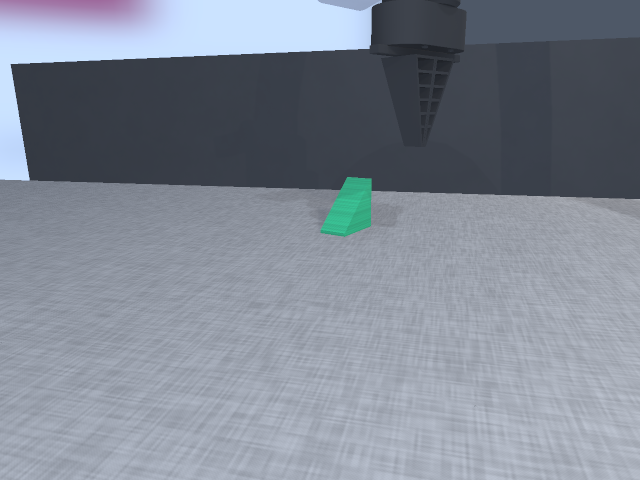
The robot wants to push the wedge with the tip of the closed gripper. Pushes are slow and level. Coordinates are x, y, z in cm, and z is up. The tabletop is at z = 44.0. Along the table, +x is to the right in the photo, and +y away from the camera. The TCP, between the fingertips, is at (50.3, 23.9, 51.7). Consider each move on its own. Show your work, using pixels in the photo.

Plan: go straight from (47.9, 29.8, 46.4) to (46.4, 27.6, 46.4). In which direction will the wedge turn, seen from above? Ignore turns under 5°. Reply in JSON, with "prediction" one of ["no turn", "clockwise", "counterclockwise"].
Center of mass: (350, 211)
Path: (376, 198) to (362, 202)
Looking along the push, its line passes 0.8 cm left of the center of mass.
Pushing on the left turns it clockwise.
Answer: {"prediction": "clockwise"}

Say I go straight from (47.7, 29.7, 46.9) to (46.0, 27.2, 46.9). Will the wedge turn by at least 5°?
Center of mass: (350, 211)
Path: (374, 193) to (358, 197)
Looking along the push, its line passes 0.7 cm left of the center of mass.
Pushing on the left turns it clockwise.
Answer: Yes.
